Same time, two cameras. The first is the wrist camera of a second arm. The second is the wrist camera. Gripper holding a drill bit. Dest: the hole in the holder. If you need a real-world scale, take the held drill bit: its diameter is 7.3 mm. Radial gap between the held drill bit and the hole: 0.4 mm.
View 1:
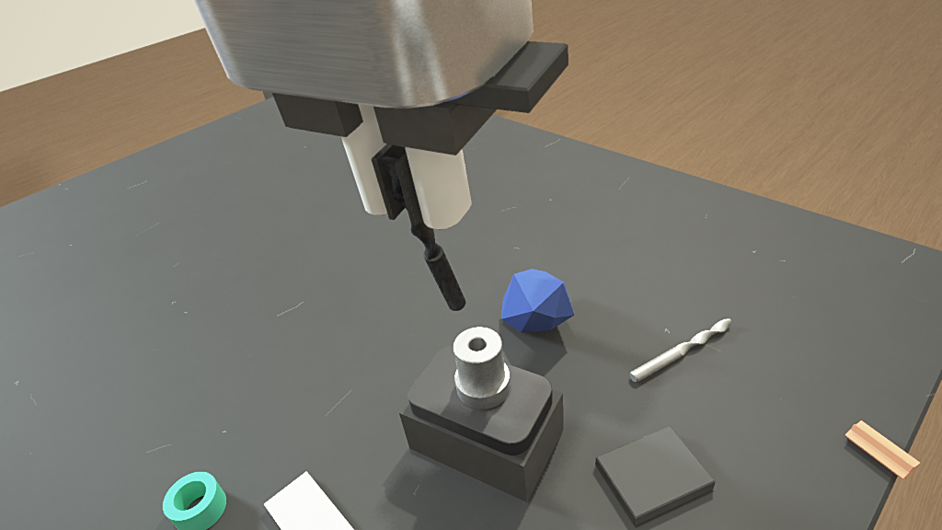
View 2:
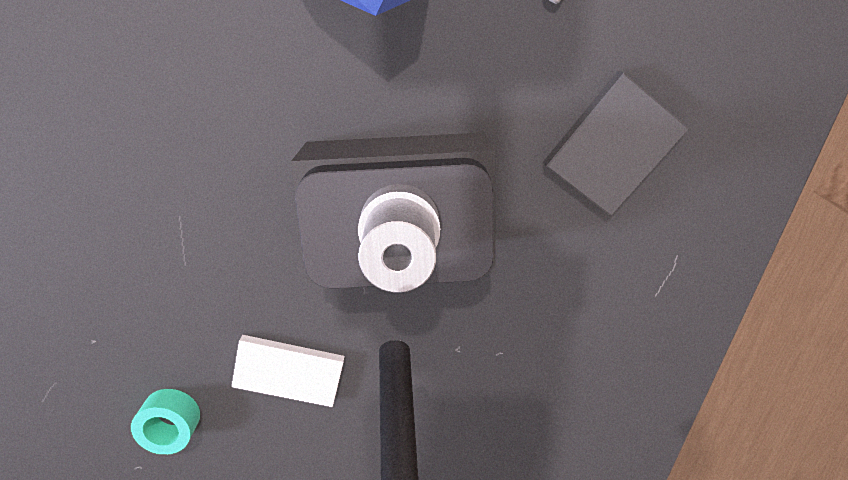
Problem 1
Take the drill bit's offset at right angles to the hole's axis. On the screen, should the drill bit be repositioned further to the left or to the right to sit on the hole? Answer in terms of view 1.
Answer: It should be repositioned further to the right.
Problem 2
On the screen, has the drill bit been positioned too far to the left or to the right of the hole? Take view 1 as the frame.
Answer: It has been positioned too far to the left.
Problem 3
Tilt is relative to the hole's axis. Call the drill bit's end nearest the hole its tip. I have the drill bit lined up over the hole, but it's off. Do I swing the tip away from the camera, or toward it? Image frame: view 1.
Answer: Toward the camera.
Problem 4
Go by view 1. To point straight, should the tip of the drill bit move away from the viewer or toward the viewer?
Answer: toward
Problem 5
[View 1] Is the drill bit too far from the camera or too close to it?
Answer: Too close to the camera, by 7.4 mm.
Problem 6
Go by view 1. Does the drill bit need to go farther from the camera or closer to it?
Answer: Farther from the camera, by 7.4 mm.
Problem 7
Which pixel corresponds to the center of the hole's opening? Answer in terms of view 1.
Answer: (477, 343)
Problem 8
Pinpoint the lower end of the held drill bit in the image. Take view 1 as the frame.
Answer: (457, 304)
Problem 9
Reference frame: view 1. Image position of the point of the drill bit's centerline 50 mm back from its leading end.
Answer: (422, 229)
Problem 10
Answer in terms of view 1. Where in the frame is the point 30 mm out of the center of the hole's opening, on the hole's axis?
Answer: (470, 294)
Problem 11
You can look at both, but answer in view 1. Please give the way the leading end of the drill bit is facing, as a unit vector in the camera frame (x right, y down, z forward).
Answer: [0.22, 0.55, 0.81]
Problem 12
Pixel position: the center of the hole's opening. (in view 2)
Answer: (397, 258)
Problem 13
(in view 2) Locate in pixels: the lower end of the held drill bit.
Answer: (394, 348)
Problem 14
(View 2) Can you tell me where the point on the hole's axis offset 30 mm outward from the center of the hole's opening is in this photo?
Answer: (393, 308)
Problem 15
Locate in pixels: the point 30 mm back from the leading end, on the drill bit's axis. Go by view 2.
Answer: (399, 464)
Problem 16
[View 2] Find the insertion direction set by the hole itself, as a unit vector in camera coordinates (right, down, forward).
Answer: [-0.02, -0.38, 0.93]
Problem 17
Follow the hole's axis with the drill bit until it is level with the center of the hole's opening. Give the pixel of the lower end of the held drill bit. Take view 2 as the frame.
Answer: (398, 288)
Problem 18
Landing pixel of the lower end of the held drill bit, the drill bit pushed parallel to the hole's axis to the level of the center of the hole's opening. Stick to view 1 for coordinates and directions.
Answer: (466, 358)
